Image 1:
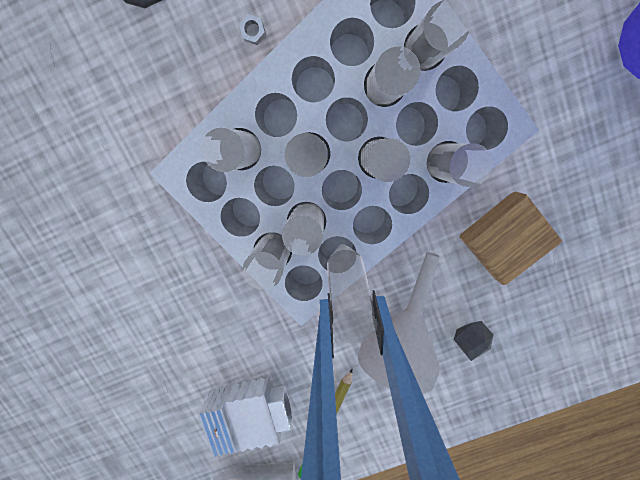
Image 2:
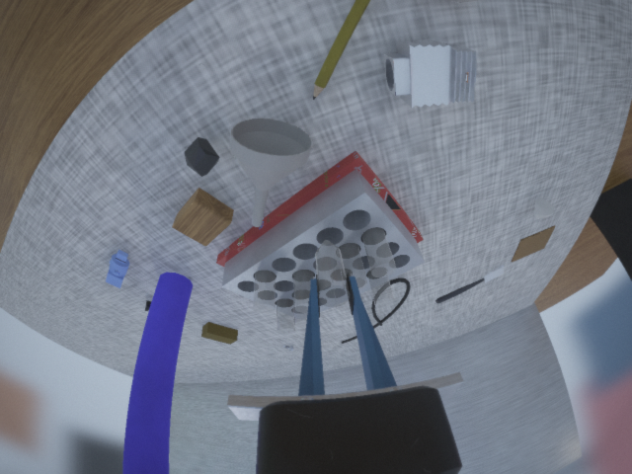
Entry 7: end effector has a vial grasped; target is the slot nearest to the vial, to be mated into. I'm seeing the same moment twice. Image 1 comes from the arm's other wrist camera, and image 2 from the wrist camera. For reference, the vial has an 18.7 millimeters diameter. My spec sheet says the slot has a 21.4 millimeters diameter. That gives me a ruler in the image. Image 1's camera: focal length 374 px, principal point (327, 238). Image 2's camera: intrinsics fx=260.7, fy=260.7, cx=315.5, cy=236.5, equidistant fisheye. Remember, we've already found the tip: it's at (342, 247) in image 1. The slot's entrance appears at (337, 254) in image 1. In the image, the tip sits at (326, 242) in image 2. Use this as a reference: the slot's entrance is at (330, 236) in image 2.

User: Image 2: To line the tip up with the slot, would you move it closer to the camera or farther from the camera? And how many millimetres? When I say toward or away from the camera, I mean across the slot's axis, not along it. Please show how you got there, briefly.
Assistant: Image 2: tip at (326, 242), slot at (330, 236)
Image 1: tip at (342, 247), slot at (337, 254)
Let g be the gap along the axis, d the offset away from image 2's camera, and s the offset to the right in image 2
s ≈ -3.6 mm
In image 2 it looks 3.8 mm out along the axis: 0.75 g + 0.66 d + 0.01 s = 3.8
In image 1 it looks -3.9 mm out along the axis: 0.29 g - 0.96 d + 0.08 s = -3.9
Solving: g = 1.4 mm, d = 4.2 mm
So: Closer, 4.2 mm
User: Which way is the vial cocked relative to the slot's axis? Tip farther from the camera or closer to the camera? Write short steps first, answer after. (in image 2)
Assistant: If it were straight, the vial would be seen about 50° from end-on
It's seen about 33° from end-on
Its rear end leans 50 - 33 = 17° closer to the camera, so its tip points farther from the camera
So: Farther
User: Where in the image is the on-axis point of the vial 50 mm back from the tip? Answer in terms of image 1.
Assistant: (351, 309)
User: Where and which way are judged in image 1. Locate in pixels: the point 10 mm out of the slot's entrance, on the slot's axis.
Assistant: (337, 260)
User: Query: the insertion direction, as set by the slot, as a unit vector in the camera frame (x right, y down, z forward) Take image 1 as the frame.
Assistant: [0.00, -0.24, 0.97]
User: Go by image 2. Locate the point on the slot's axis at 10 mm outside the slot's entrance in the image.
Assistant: (331, 246)
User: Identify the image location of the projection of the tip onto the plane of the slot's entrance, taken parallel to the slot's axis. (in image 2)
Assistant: (326, 241)
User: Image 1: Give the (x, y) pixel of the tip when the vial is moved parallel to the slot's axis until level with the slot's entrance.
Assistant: (342, 246)
